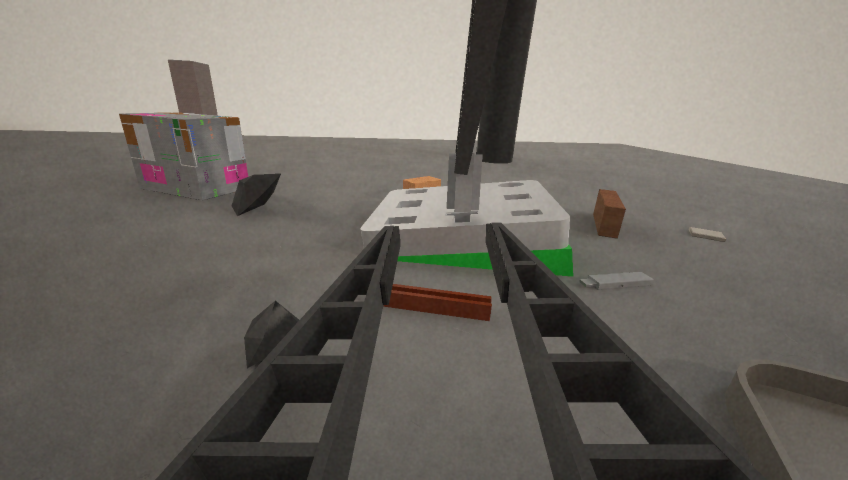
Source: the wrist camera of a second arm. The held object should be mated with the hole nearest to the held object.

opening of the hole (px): (462, 216)
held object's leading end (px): (462, 210)
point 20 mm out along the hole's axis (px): (460, 188)
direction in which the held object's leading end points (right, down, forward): [-0.03, 0.98, 0.20]
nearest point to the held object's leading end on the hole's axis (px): (461, 207)
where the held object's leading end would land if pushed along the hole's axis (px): (463, 219)

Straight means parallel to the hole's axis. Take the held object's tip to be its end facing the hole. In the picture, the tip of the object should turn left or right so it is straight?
right

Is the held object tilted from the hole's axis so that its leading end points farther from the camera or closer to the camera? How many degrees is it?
closer, 11°

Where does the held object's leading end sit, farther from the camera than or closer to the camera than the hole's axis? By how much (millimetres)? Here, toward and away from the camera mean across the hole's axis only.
Can't tell exactly from this view: probably between 13.0 mm closer and 3.0 mm closer. A closer look or another angle would help.
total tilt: 13°
